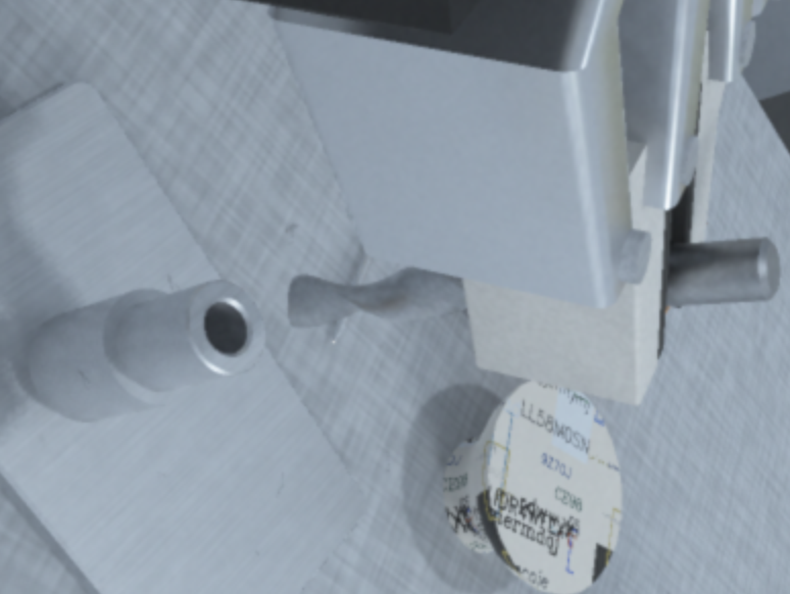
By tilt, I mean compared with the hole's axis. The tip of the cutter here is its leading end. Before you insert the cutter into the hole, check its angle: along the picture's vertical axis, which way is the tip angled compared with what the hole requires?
Up

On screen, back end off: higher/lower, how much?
Lower, 9.2°

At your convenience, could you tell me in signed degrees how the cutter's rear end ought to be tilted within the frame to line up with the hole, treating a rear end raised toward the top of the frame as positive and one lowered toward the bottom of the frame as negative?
+9.2°

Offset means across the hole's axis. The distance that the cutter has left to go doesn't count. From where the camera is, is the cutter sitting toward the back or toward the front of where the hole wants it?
front

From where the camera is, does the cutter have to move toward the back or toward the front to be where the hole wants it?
back

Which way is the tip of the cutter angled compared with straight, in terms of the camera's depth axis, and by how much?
Toward the camera, 8.9°

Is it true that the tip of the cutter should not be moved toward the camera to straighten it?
Yes
